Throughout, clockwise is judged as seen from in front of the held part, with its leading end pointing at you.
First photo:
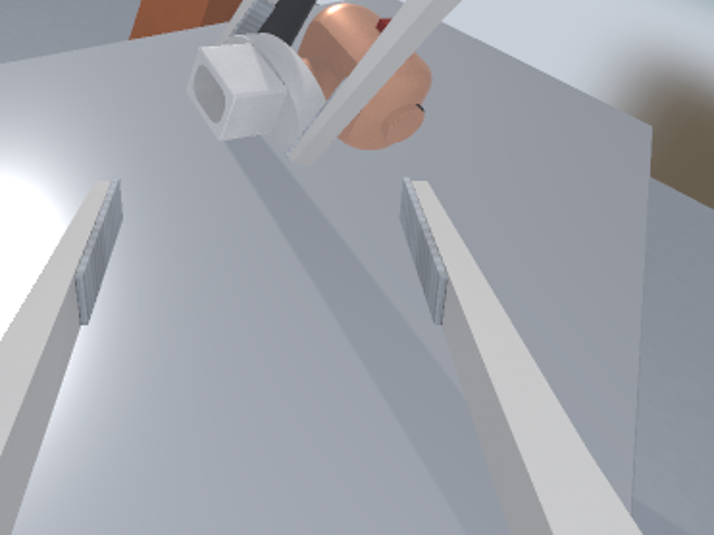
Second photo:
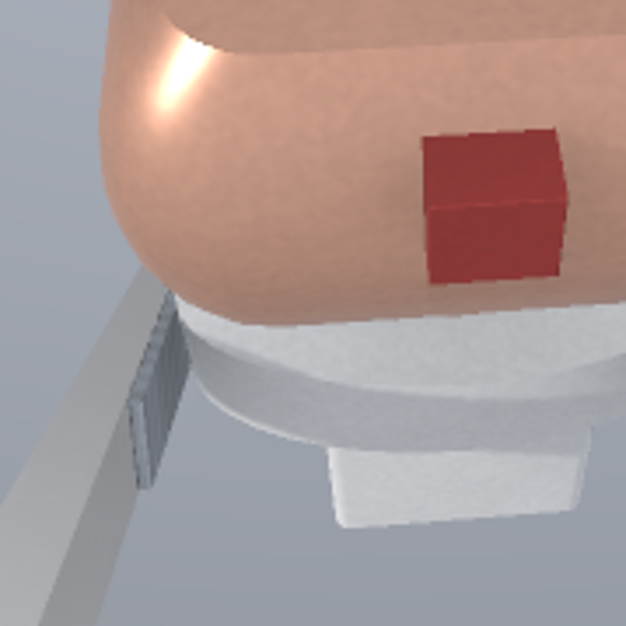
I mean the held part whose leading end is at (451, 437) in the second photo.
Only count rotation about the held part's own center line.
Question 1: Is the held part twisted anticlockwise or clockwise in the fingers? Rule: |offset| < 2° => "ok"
Clockwise
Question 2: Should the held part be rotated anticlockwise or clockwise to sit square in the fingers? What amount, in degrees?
5° anticlockwise
